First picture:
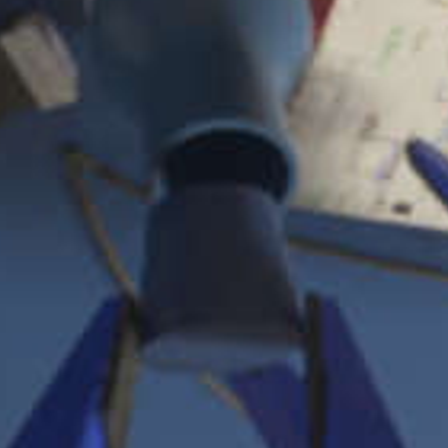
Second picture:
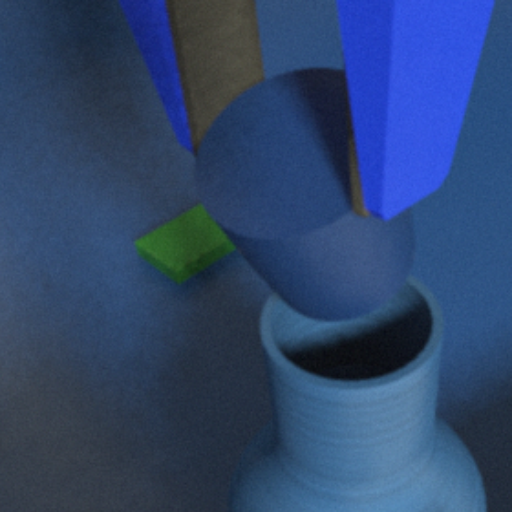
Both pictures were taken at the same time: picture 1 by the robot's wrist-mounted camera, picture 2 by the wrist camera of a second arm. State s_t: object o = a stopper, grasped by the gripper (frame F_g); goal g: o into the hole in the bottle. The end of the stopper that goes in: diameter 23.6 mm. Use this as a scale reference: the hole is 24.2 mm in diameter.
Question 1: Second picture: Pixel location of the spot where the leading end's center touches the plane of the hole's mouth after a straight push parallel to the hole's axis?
(344, 306)

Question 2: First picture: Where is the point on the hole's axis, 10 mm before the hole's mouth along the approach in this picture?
(229, 222)

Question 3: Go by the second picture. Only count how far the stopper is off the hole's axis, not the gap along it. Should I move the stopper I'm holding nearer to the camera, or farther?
I should move it nearer.

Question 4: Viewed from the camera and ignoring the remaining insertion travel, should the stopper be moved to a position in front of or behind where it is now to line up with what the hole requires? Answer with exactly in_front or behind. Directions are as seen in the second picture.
in_front

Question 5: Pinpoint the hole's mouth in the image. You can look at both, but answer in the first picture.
(223, 182)

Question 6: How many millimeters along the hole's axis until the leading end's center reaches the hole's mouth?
9.6 mm

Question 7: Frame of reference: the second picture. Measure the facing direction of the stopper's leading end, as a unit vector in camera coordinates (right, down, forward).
[0.24, 0.38, 0.90]

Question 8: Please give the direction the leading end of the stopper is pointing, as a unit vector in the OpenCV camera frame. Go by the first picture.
[-0.13, -0.84, 0.53]

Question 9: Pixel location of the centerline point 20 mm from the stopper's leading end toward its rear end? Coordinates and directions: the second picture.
(298, 163)

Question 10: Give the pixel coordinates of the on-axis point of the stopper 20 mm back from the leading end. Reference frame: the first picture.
(221, 334)

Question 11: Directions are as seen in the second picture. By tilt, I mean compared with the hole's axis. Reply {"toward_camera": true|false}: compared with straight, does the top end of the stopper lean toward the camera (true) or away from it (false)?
{"toward_camera": true}

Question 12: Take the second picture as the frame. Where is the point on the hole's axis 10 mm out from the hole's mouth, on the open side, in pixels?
(350, 268)

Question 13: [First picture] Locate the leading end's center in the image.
(211, 214)

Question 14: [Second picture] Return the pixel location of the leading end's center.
(342, 256)

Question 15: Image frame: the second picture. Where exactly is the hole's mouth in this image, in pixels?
(351, 320)

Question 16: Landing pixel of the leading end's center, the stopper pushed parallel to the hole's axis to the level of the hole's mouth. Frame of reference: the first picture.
(206, 176)

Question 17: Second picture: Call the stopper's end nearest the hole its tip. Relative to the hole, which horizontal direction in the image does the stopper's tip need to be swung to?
Left
